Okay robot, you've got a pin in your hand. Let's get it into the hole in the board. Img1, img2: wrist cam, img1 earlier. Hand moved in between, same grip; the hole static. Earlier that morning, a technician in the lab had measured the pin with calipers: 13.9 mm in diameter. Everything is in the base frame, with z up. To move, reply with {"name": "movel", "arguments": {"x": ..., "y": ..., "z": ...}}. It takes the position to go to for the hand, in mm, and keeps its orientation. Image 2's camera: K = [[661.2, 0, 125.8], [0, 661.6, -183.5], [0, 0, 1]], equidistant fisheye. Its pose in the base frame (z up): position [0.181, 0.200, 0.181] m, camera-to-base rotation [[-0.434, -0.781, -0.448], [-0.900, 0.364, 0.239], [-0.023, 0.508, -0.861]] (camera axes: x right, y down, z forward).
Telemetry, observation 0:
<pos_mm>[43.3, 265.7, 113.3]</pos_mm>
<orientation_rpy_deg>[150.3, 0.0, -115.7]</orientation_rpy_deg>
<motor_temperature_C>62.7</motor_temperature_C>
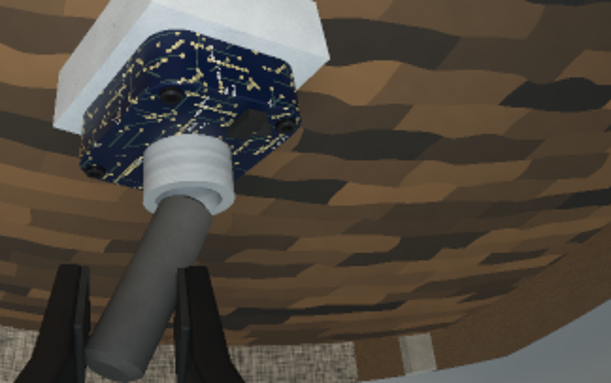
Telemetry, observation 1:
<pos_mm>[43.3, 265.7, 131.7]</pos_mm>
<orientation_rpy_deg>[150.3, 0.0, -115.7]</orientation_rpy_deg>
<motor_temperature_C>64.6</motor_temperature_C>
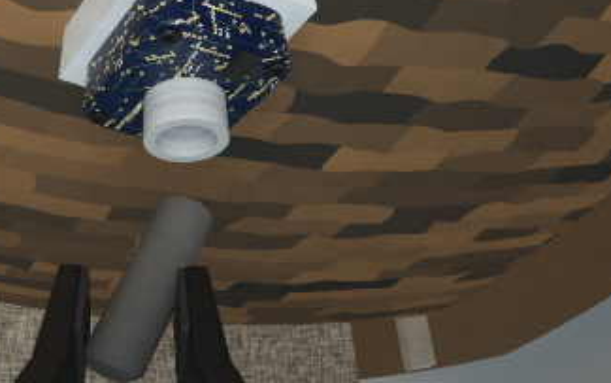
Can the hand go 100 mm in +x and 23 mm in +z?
{"name": "movel", "arguments": {"x": 143.3, "y": 265.7, "z": 154.7}}
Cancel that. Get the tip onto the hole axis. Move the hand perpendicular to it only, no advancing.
{"name": "movel", "arguments": {"x": 42.6, "y": 265.7, "z": 131.7}}
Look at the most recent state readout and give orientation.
[150.3, 0.0, -115.7]
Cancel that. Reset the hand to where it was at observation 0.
{"name": "movel", "arguments": {"x": 43.3, "y": 265.7, "z": 113.3}}
